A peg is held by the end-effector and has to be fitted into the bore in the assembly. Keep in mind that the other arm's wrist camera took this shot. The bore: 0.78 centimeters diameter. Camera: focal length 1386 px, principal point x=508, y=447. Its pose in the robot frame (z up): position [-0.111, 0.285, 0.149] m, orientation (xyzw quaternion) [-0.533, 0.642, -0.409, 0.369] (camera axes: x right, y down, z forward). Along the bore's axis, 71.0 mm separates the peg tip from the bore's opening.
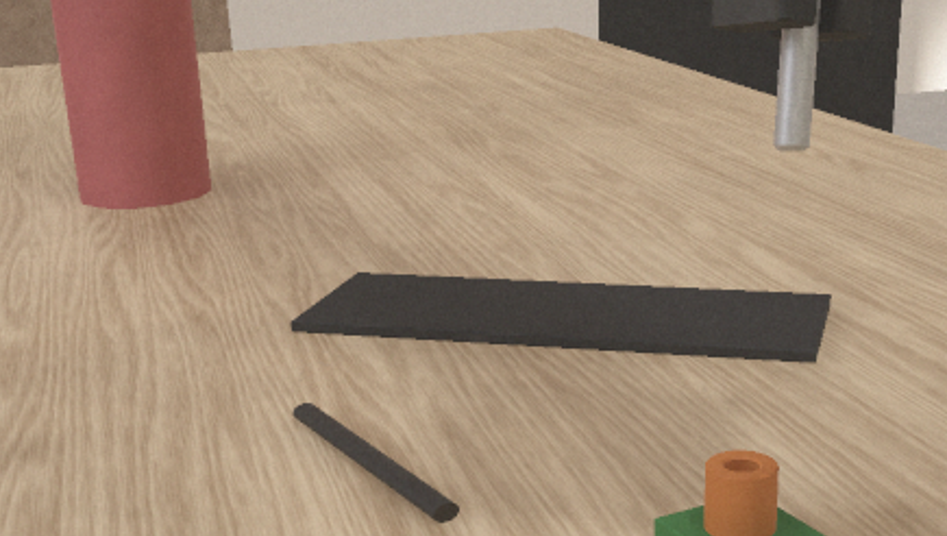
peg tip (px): x=791, y=151
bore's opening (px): x=741, y=463
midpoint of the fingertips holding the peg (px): x=790, y=32
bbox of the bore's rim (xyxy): [724, 456, 759, 471]
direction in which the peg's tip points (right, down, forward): [-0.04, 0.98, 0.17]
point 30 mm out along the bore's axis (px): x=746, y=335
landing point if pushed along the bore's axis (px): x=776, y=480
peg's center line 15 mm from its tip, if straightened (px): x=794, y=72
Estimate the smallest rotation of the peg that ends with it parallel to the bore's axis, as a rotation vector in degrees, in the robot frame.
[-7, -13, 0]
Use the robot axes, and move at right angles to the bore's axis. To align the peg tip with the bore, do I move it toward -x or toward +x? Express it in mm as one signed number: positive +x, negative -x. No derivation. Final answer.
10.5
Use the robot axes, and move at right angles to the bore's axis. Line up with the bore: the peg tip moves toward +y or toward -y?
+y
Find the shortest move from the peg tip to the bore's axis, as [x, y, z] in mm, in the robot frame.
[10.5, 4.4, 0.0]
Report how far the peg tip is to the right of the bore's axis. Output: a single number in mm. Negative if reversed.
7.7
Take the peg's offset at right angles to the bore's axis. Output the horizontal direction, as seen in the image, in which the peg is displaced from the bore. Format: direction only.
right
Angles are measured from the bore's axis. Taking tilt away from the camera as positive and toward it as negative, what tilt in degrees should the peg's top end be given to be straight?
-14°
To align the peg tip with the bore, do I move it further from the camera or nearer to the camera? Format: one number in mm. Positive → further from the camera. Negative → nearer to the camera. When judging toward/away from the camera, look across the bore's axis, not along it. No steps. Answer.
8.4
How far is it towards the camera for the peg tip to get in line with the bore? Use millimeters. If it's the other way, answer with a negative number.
-8.4
